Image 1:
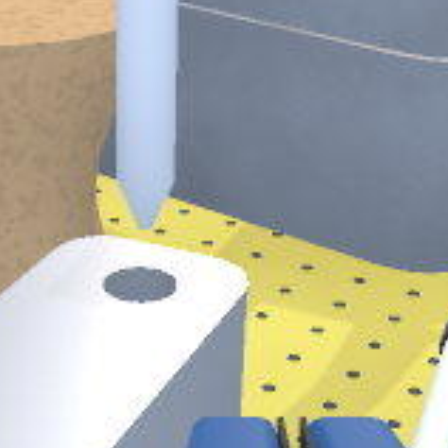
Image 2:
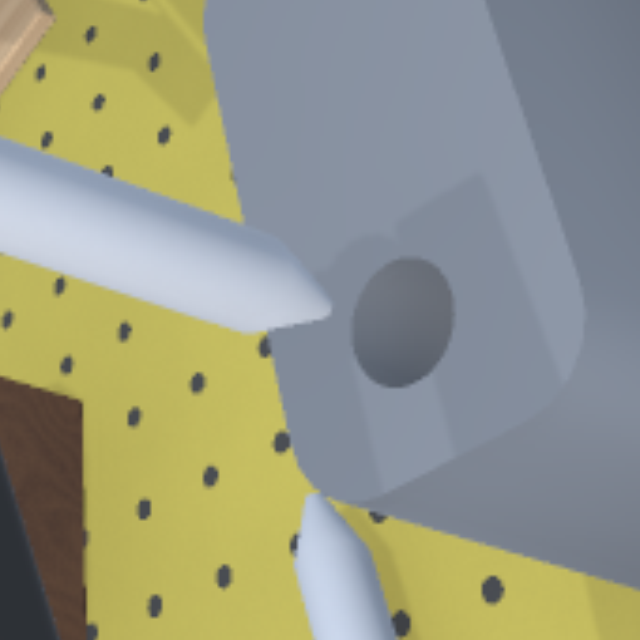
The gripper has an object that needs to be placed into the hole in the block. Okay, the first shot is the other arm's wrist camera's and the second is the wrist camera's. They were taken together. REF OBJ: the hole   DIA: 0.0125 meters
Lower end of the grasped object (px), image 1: (145, 227)
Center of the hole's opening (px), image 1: (140, 284)
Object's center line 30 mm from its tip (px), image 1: (146, 48)
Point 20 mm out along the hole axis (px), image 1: (141, 173)
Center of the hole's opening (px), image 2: (401, 321)
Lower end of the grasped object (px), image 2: (323, 306)
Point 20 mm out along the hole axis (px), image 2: (241, 265)
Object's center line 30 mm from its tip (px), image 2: (64, 216)
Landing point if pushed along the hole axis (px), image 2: (402, 334)
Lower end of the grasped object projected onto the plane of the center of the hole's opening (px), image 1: (144, 281)
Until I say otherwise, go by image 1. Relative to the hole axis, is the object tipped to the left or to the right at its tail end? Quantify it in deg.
0.0°
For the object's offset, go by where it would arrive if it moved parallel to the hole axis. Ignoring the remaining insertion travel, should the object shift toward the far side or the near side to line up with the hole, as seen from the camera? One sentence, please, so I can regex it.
It should shift toward the near side.
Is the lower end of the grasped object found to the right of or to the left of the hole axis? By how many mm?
Right, 0.7 mm
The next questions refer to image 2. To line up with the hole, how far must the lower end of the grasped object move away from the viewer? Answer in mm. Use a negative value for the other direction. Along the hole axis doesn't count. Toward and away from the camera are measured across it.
0.6
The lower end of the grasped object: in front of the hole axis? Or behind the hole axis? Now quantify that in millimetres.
In front, 0.6 mm
